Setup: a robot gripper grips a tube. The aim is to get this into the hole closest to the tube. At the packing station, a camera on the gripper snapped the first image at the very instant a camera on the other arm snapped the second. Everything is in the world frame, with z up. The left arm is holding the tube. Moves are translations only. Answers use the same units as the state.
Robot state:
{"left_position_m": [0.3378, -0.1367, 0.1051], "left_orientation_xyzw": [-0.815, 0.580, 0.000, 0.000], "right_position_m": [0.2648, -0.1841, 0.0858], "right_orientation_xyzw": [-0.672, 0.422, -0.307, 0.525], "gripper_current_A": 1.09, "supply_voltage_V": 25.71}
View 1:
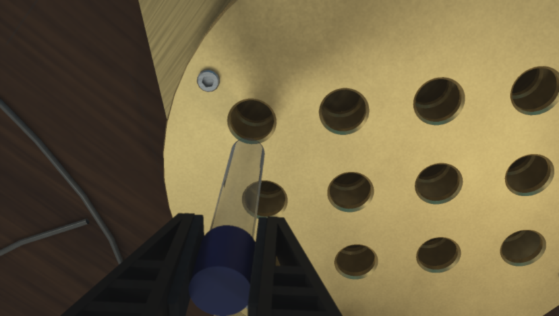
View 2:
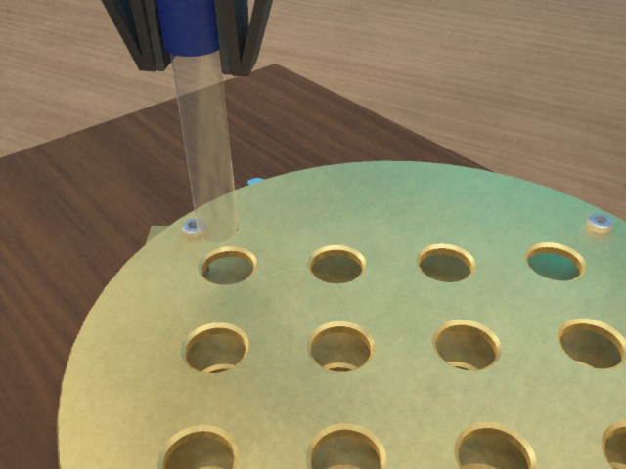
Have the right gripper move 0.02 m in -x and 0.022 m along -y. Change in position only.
[-0.0200, -0.0220, 0.0000]
